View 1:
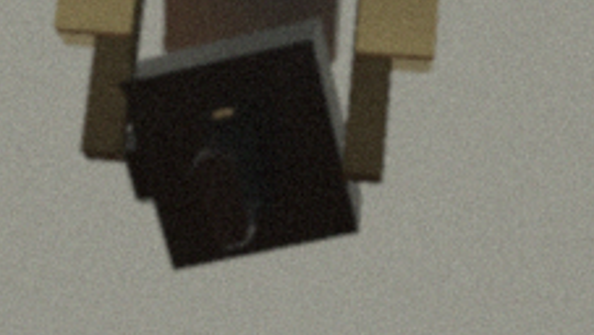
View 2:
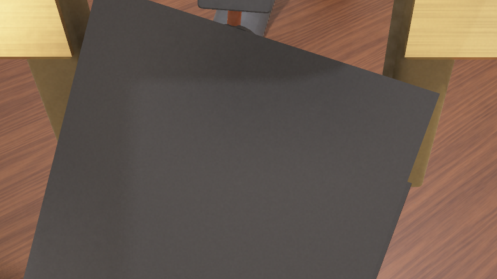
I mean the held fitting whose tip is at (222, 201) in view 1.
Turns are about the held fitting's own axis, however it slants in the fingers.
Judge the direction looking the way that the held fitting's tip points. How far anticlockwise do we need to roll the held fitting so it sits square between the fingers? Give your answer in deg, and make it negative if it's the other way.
17
